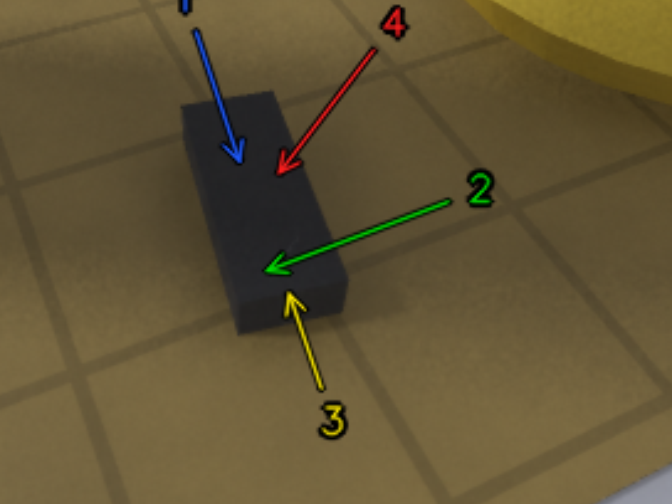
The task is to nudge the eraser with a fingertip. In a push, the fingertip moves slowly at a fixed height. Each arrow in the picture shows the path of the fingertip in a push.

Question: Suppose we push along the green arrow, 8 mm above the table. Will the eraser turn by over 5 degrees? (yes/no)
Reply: yes
